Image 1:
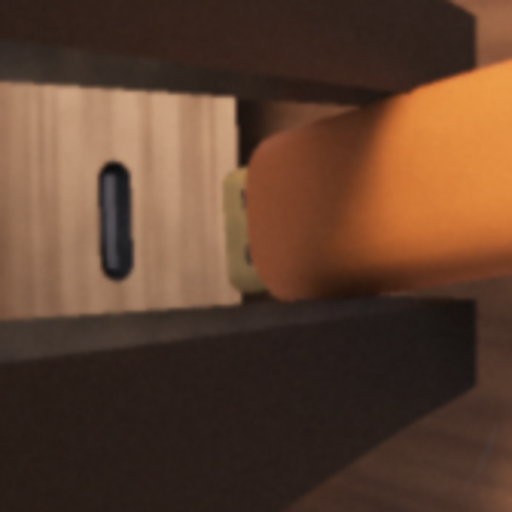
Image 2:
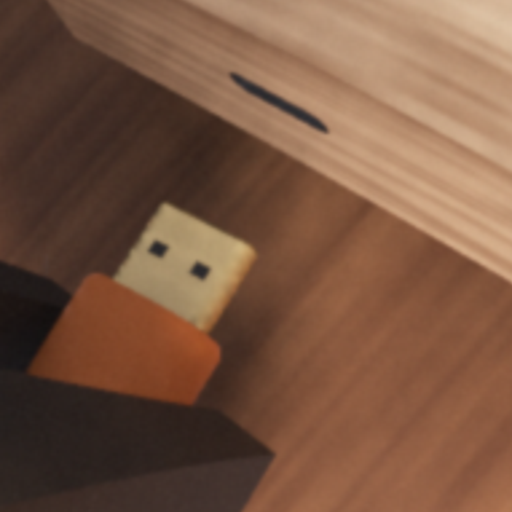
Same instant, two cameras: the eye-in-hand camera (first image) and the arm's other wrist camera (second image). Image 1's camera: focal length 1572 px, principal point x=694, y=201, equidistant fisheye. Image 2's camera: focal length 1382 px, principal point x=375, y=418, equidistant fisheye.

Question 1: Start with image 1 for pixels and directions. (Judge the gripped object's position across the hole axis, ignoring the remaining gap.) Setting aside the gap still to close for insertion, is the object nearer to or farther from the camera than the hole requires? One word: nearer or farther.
farther

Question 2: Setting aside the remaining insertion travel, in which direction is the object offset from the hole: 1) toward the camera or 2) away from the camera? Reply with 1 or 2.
2

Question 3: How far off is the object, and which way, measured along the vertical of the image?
1.6 mm toward the bottom

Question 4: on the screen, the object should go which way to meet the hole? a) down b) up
b

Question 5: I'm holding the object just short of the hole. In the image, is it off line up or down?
down

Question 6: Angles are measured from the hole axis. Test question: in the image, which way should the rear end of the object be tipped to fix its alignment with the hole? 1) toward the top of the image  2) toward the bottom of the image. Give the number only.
2
